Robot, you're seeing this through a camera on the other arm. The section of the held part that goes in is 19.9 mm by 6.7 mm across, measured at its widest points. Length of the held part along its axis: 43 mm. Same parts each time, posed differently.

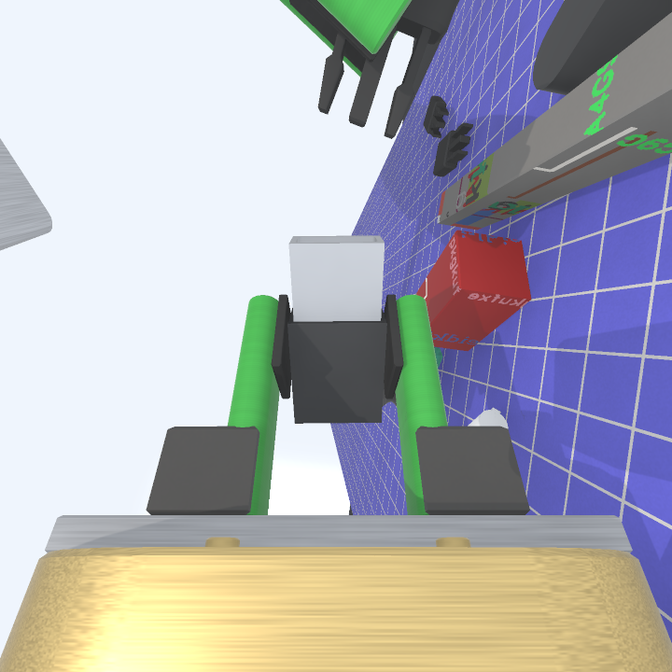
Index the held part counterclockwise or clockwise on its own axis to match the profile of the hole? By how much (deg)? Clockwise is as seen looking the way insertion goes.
1.9° counterclockwise
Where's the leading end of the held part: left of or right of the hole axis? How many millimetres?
4.7 mm right
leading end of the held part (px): (356, 123)
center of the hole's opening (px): (336, 239)
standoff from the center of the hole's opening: 25.6 mm

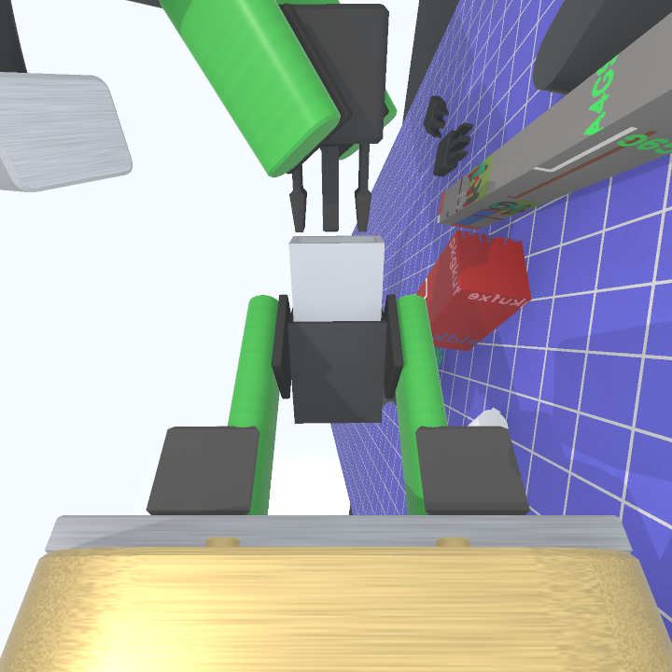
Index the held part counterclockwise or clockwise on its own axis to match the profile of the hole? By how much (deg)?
0.0°
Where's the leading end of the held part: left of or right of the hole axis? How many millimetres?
1.4 mm left
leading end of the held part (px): (331, 229)
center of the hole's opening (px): (336, 239)
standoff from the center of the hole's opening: 2.1 mm

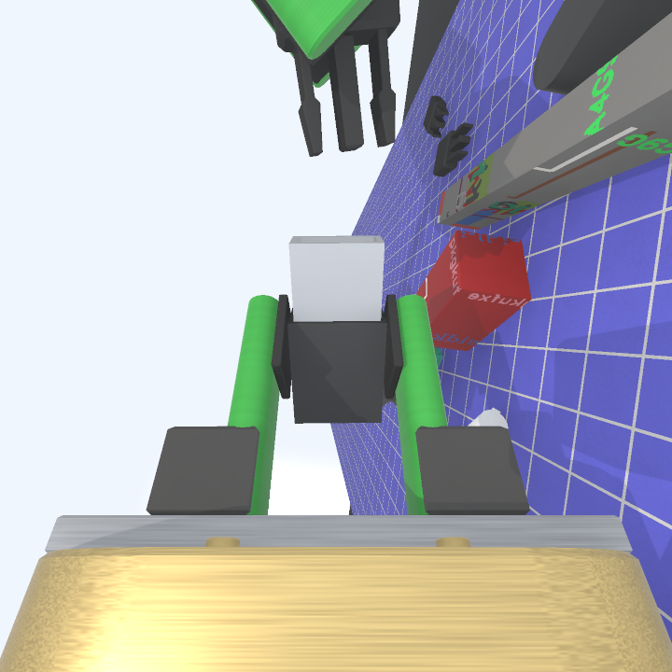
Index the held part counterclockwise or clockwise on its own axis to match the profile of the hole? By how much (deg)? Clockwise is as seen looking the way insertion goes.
11.9° clockwise
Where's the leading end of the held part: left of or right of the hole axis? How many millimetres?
3.5 mm right
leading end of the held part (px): (351, 149)
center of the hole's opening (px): (336, 239)
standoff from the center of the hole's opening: 20.2 mm

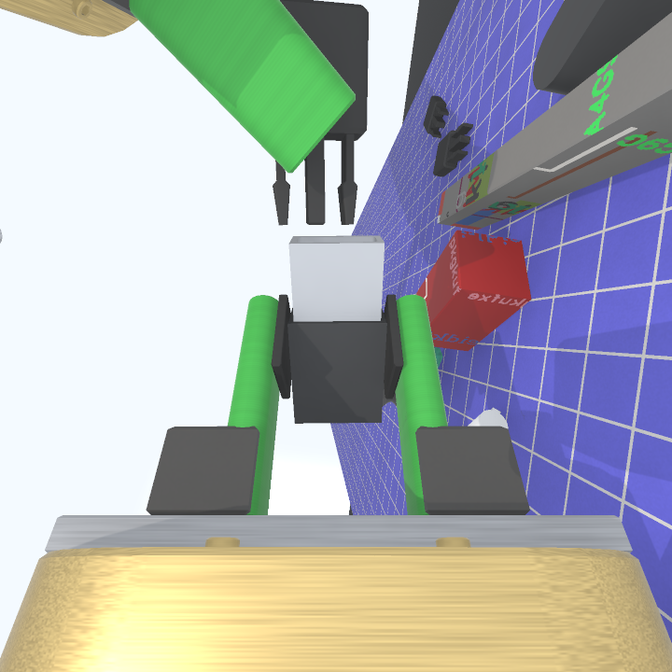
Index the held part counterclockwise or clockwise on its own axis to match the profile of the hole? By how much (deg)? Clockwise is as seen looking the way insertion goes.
9.4° clockwise
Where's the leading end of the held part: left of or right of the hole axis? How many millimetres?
5.2 mm left
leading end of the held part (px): (315, 224)
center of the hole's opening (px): (336, 239)
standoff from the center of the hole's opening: 3.9 mm

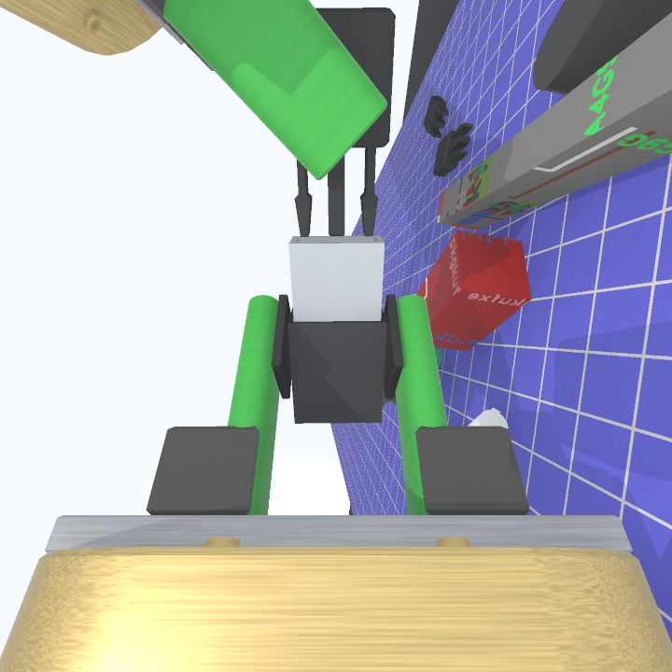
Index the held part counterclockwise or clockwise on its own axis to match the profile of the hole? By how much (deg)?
0.0°
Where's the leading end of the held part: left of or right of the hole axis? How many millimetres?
0.0 mm
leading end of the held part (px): (336, 234)
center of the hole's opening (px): (336, 239)
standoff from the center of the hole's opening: 1.3 mm

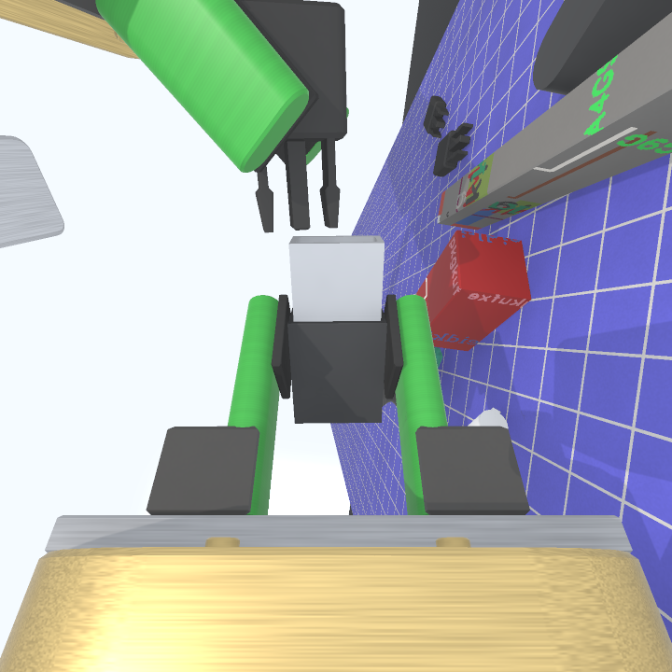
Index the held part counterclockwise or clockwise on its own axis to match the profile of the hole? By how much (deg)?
13.8° clockwise
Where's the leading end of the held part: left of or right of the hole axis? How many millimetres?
9.1 mm left
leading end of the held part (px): (300, 228)
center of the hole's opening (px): (336, 239)
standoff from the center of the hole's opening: 2.8 mm

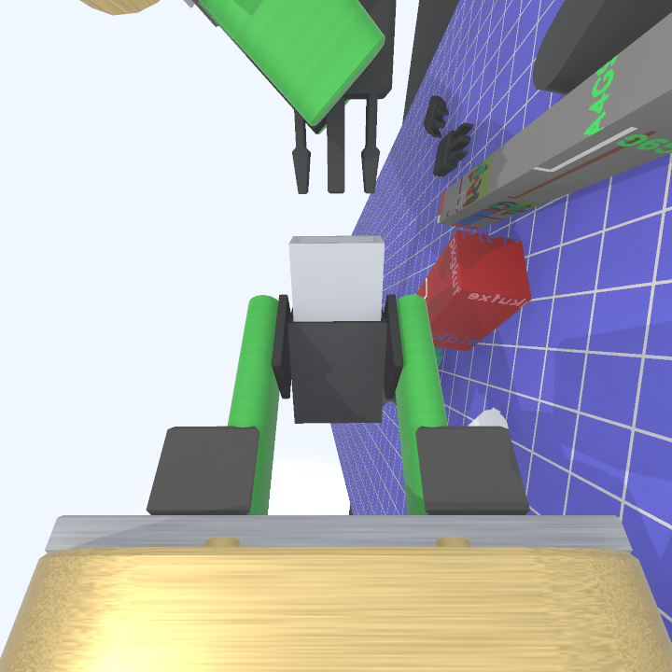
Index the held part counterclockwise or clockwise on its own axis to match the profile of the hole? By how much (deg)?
0.0°
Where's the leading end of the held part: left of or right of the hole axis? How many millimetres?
0.0 mm
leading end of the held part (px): (336, 192)
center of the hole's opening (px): (336, 239)
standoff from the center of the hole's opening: 11.1 mm
